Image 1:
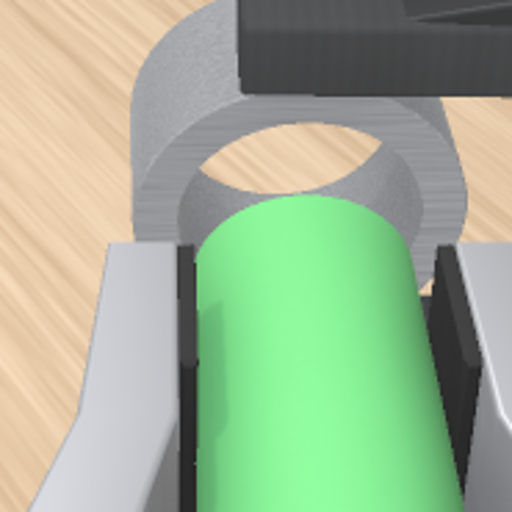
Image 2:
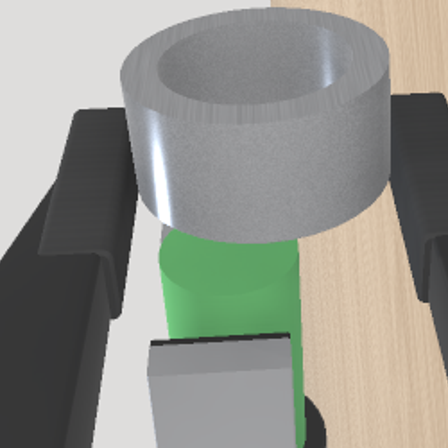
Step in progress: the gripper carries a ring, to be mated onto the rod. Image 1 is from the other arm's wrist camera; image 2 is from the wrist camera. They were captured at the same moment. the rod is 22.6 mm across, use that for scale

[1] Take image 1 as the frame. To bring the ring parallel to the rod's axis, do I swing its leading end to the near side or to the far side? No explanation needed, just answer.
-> Near side
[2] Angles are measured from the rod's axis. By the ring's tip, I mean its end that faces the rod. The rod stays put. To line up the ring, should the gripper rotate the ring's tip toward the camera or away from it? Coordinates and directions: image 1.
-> Rotate the tip 2° toward the camera.
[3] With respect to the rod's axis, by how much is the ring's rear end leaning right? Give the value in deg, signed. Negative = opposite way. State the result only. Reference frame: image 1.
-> -2
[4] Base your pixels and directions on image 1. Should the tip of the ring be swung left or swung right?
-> It should be swung left.
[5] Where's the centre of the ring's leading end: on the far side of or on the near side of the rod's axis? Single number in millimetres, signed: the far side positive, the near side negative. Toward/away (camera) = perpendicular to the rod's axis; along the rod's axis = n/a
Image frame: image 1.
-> +6.6
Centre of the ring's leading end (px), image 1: (300, 218)
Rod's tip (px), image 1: (302, 280)
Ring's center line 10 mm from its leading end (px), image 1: (290, 157)
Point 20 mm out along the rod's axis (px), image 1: (287, 149)
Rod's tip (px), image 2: (228, 249)
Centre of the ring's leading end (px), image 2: (264, 170)
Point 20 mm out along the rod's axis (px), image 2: (219, 144)
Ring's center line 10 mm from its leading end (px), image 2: (259, 112)
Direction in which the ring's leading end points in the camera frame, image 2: [0.06, 0.86, 0.50]
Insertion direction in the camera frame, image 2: [0.04, 0.85, 0.53]
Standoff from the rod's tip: 15.9 mm
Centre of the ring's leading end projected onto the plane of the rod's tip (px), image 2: (269, 252)
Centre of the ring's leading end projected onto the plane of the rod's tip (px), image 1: (313, 326)
